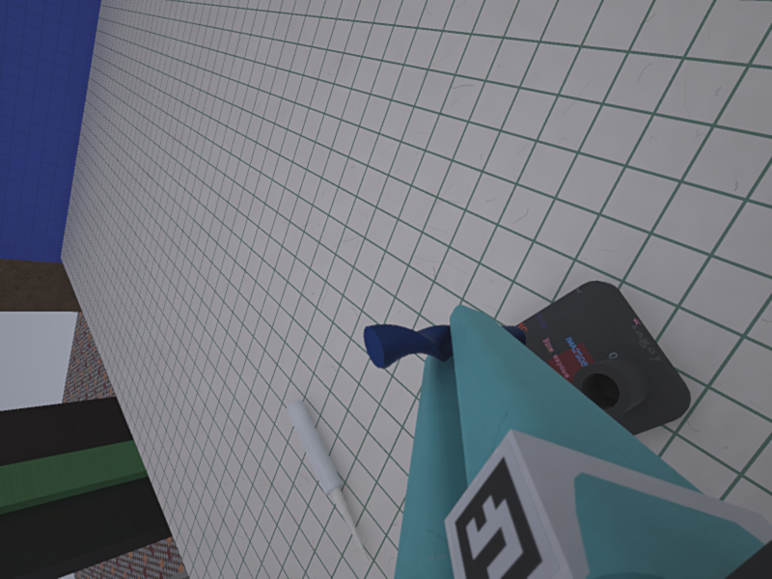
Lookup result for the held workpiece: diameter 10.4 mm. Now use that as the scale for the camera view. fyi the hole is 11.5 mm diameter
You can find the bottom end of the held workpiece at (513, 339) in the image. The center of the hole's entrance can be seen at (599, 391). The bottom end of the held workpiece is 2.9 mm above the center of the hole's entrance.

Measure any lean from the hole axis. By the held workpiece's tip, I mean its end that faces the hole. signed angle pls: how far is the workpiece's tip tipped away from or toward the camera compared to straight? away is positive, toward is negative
+4°
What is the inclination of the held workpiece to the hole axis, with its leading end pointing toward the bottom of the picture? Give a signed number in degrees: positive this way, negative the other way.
1
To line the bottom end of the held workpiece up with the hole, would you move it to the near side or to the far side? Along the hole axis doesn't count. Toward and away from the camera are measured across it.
near side
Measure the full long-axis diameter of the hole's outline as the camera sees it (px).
40
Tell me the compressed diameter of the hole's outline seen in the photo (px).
34
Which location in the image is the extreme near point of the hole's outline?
(618, 388)
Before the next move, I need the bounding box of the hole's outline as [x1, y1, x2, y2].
[581, 373, 619, 409]
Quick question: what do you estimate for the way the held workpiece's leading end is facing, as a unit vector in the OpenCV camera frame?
[0.64, 0.07, 0.77]
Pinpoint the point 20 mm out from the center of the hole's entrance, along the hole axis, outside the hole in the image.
(578, 400)
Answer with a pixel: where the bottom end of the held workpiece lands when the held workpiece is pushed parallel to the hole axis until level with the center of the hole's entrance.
(516, 339)
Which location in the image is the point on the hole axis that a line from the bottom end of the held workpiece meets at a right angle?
(597, 392)
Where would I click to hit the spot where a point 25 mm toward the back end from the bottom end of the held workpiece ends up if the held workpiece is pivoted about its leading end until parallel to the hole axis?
(477, 343)
